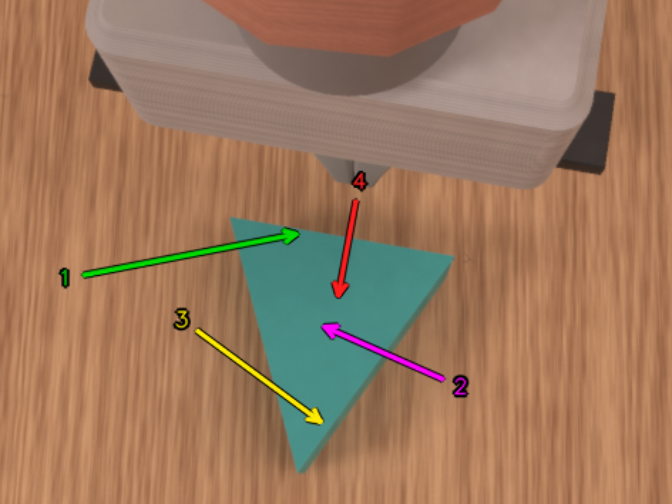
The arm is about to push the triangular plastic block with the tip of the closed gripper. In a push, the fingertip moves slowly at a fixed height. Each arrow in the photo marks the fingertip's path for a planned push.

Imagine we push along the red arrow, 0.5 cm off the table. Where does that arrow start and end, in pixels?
From (355, 201) to (338, 295)

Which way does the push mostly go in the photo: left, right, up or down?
down

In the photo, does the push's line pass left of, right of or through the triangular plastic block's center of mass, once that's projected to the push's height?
Through it

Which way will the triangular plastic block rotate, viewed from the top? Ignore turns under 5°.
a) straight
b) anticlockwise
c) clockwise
a
